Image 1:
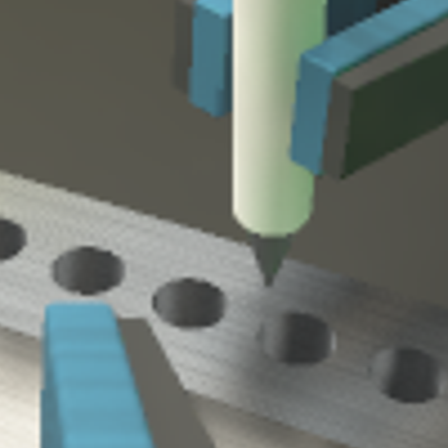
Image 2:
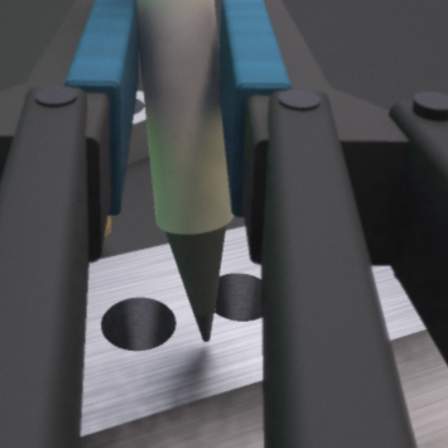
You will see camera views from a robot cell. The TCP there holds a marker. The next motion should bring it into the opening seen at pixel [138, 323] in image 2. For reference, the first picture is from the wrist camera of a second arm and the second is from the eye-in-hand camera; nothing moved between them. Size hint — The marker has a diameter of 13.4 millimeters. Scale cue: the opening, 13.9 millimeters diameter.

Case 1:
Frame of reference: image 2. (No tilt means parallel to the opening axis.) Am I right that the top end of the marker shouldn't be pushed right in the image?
No

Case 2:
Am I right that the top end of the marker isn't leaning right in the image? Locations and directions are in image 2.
Yes

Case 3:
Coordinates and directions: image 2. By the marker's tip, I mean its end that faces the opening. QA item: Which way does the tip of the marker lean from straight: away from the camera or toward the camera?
The tip leans 12° toward the camera.

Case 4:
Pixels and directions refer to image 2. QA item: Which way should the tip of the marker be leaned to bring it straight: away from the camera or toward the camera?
The tip should be leaned 12° away from the camera.

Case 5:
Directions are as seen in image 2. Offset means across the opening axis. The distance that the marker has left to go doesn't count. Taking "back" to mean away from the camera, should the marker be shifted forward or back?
back

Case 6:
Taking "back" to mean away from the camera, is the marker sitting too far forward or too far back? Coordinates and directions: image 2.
too far forward

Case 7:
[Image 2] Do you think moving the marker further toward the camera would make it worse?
Yes

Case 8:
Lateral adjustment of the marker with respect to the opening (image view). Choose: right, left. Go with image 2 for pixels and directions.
Left
